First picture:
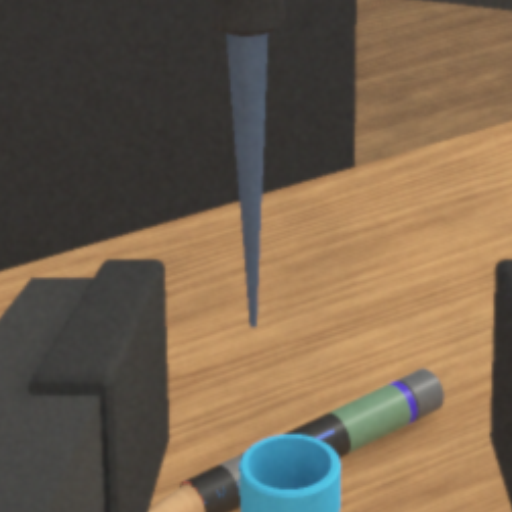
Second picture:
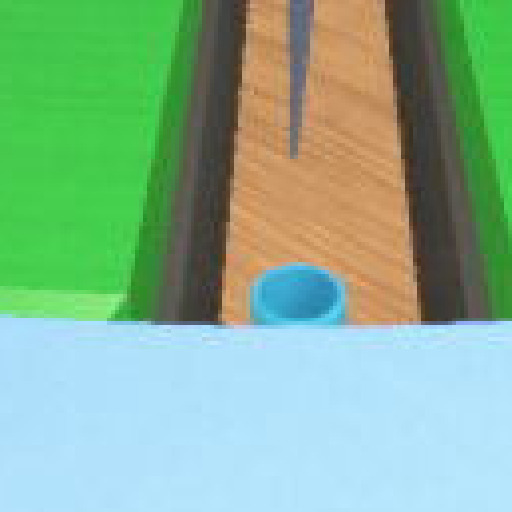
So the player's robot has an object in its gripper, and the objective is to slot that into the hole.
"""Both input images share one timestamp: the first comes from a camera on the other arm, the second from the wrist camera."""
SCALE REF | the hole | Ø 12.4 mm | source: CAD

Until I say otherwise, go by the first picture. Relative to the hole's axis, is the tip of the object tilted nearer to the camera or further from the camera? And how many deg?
nearer, 2°

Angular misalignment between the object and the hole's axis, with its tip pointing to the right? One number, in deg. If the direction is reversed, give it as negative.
0

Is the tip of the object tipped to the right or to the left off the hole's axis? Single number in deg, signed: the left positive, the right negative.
0
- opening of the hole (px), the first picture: (289, 463)
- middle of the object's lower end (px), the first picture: (253, 325)
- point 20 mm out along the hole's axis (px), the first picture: (287, 351)
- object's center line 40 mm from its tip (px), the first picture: (247, 54)
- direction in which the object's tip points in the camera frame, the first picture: [-0.01, 0.85, 0.53]
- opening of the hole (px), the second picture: (298, 293)
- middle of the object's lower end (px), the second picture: (293, 154)
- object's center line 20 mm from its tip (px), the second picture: (299, 40)
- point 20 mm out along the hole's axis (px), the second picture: (299, 194)
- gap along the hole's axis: 24 mm
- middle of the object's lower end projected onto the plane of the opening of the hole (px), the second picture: (293, 273)
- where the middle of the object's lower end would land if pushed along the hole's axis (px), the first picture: (257, 460)
